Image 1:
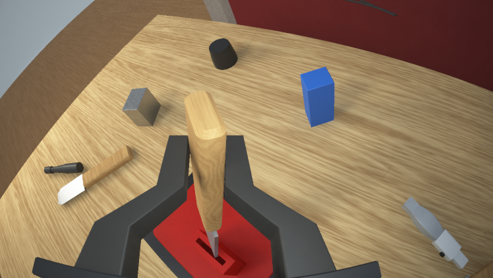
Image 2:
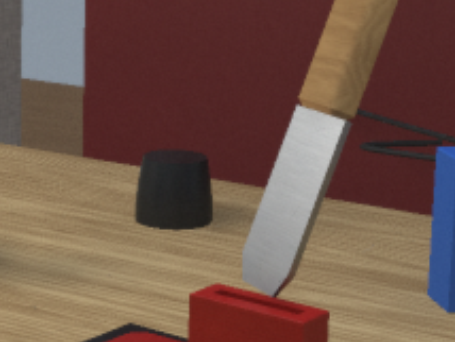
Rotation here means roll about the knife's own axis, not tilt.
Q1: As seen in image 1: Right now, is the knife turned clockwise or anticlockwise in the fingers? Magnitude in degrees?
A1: anticlockwise, 17.2 deg
